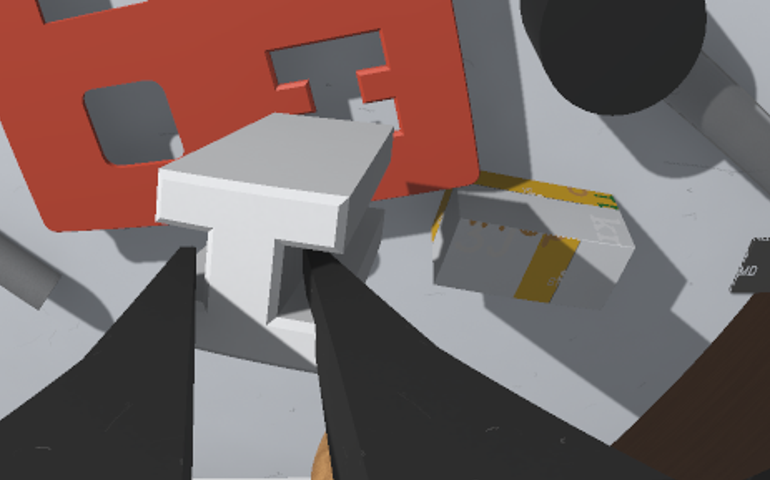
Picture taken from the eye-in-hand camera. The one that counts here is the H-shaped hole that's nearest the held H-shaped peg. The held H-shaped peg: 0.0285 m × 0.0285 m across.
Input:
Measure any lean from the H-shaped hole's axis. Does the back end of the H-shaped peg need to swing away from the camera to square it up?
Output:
Yes

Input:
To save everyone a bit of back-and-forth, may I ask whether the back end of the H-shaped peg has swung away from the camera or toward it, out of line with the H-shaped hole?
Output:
Toward

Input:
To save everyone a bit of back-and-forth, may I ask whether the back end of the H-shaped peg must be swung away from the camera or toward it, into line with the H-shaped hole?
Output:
Away

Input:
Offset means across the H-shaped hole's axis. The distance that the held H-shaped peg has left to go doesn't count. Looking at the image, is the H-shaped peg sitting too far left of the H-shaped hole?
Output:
No

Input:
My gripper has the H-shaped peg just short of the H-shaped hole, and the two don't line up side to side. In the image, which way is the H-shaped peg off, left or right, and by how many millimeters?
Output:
Right, 2.2 mm

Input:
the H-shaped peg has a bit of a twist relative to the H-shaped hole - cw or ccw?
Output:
cw

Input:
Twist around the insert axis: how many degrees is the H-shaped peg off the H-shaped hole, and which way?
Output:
15°, clockwise

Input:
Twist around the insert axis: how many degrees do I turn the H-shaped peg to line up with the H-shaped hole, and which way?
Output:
15°, counterclockwise

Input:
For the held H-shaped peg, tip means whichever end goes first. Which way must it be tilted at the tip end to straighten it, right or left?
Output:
left

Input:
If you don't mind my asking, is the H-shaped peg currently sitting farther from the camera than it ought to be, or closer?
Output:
farther

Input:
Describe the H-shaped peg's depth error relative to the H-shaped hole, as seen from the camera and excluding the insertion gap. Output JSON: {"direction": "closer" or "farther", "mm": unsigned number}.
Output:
{"direction": "farther", "mm": 7.2}

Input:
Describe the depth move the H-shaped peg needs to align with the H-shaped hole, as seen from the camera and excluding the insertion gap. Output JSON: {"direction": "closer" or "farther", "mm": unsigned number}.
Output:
{"direction": "closer", "mm": 7.2}
